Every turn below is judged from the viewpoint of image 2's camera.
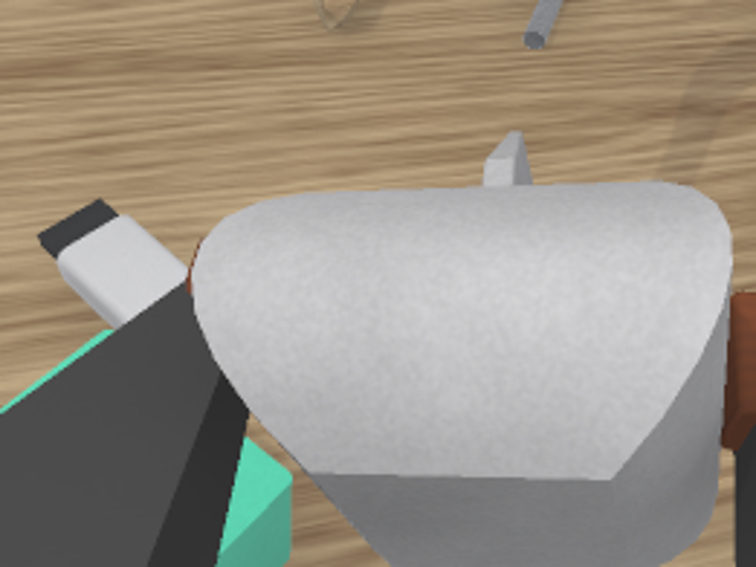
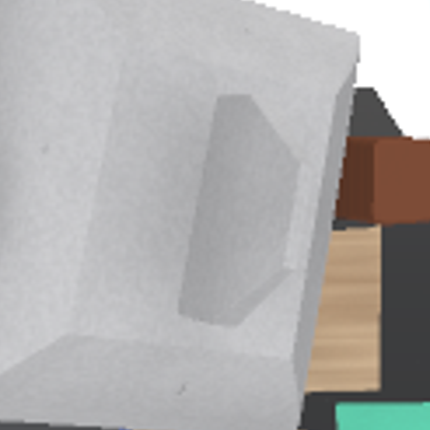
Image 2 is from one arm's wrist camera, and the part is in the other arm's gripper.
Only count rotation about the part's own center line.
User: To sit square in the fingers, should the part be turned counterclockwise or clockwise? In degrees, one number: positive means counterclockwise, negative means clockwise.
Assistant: 12
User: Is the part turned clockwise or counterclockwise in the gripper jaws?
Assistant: Clockwise
